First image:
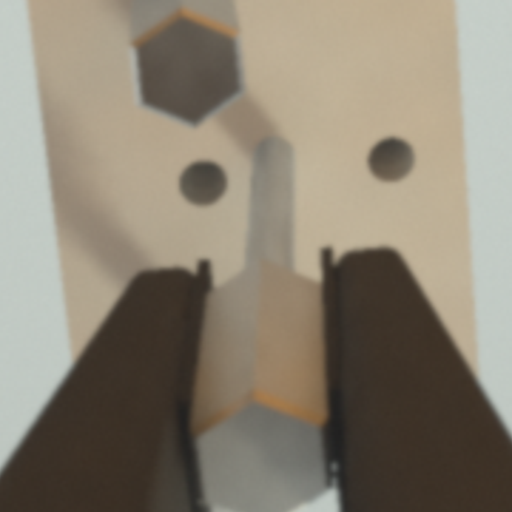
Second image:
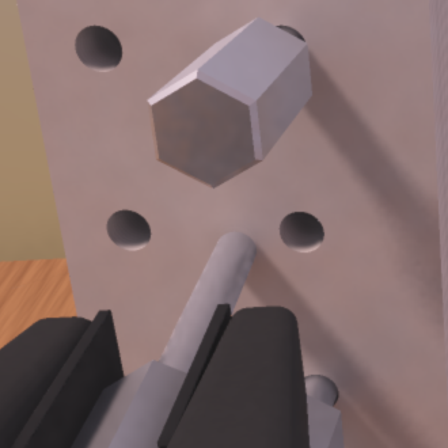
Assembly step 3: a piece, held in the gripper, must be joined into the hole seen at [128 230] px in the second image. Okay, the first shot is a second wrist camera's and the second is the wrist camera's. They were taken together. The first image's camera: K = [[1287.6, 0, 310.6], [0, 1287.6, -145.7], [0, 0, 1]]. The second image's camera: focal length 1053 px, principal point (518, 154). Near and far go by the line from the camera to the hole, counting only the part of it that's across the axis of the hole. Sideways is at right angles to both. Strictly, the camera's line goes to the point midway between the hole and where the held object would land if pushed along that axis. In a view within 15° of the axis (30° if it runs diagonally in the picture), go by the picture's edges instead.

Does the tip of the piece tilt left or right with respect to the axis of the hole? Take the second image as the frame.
Left
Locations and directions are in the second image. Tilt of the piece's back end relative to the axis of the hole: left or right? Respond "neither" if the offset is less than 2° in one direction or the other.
Right
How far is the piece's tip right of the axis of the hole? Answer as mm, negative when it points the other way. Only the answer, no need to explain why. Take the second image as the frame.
+10.8
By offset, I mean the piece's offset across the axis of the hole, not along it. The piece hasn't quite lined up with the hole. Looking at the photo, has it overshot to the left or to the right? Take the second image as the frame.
It has overshot to the right.
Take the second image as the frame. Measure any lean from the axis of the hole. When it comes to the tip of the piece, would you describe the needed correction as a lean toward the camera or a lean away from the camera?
Toward
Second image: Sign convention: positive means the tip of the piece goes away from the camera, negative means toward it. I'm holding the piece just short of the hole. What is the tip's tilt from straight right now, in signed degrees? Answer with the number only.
4
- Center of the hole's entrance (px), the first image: (391, 159)
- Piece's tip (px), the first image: (274, 156)
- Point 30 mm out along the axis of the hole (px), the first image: (453, 304)
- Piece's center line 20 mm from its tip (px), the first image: (270, 249)
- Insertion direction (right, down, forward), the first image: [-0.11, -0.17, 0.98]
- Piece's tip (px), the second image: (236, 249)
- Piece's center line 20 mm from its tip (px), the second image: (194, 342)
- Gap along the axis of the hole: 0.4 mm
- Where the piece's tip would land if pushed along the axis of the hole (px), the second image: (237, 248)
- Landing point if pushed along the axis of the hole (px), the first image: (274, 155)
